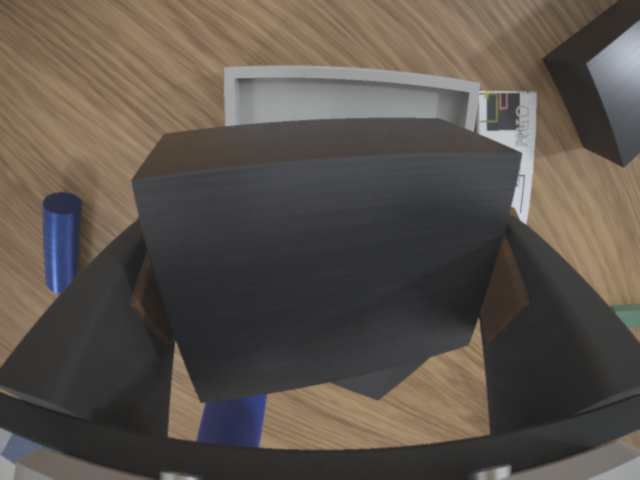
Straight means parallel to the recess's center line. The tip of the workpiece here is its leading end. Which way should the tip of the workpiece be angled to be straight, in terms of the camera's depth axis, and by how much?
Away from the camera, 3°
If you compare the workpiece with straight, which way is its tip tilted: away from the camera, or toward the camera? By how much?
Toward the camera, 3 degrees
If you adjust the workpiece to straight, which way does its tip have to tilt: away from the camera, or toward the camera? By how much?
Away from the camera, 3 degrees
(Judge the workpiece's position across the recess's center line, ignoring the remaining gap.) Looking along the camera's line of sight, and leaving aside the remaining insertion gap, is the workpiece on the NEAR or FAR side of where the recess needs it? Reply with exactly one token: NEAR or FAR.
FAR
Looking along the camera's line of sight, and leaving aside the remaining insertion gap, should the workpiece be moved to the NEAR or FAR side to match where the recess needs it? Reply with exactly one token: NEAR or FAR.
NEAR
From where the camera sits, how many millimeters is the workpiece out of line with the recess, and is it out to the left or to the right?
11 mm, to the left
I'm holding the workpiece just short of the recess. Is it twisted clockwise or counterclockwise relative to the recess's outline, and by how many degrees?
Counterclockwise, 2 degrees.
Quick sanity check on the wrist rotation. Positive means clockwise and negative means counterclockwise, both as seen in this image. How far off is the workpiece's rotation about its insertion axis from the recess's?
-2°
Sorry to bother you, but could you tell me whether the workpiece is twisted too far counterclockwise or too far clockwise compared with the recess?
Counterclockwise
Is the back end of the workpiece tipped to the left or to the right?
right
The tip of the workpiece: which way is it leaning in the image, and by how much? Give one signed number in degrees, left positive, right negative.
15°
